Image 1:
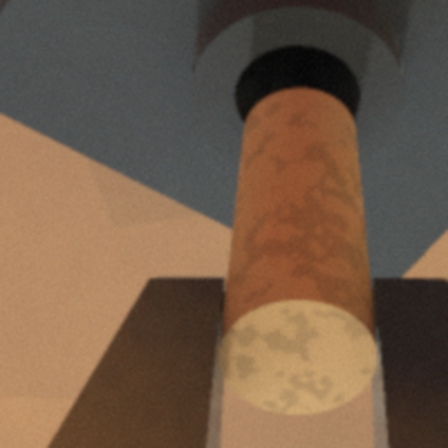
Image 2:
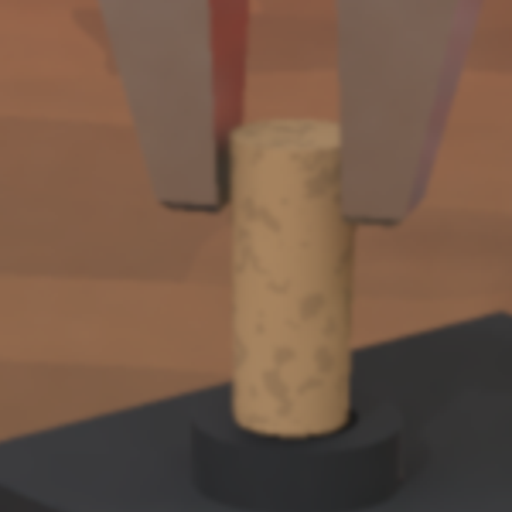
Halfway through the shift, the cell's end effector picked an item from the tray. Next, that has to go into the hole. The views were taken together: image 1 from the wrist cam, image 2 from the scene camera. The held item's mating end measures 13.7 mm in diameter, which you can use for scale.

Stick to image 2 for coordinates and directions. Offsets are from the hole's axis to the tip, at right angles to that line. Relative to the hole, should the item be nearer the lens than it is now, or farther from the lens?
Farther
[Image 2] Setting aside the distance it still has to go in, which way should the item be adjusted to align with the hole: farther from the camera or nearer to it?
Farther
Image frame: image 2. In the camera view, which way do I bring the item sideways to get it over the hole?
To the right
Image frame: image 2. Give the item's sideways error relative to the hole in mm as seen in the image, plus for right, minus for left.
-1 mm
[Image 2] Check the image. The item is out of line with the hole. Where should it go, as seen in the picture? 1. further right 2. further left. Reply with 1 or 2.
1
